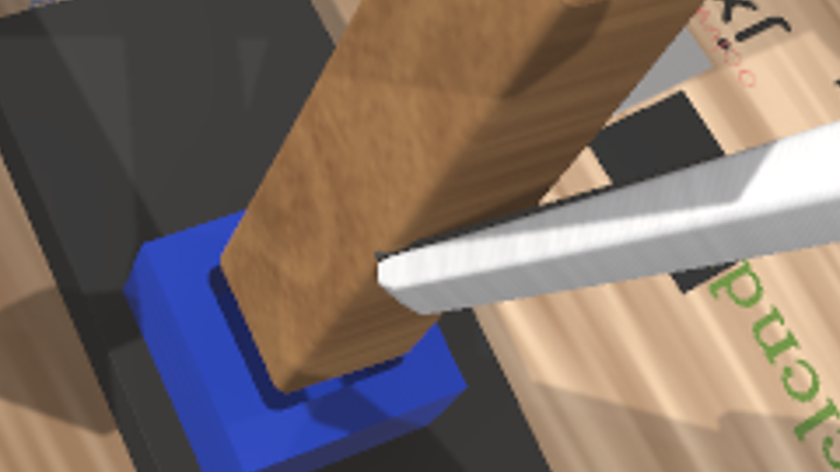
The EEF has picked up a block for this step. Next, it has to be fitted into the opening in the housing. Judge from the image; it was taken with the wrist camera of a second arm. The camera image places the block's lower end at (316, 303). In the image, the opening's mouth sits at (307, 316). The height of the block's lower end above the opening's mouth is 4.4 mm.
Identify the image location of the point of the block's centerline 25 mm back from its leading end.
(380, 213)
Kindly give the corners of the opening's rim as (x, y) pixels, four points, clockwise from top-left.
(202, 270), (341, 222), (409, 361), (268, 415)
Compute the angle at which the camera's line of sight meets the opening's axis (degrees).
27
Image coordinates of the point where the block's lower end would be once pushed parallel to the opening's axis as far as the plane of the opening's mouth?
(306, 316)
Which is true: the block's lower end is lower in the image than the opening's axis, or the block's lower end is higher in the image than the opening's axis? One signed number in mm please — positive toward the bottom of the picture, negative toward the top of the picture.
0
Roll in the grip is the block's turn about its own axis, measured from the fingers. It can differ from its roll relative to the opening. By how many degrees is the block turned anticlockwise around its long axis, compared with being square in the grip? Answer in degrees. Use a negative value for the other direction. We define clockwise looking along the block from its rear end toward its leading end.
23
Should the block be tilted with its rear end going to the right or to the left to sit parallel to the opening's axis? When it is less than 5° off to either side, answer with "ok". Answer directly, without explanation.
ok
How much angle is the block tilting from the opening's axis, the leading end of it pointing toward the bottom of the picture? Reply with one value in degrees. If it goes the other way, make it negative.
2
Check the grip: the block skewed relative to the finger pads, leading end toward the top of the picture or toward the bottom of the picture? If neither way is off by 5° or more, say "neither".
neither
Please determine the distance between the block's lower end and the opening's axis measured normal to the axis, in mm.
0
